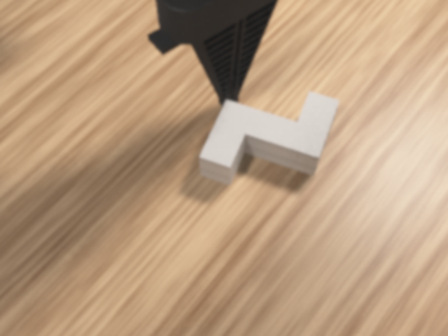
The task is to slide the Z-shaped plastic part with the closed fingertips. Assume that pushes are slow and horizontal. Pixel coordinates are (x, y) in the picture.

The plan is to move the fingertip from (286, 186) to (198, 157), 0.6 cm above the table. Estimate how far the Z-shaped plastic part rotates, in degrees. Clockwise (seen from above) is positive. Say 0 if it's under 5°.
33
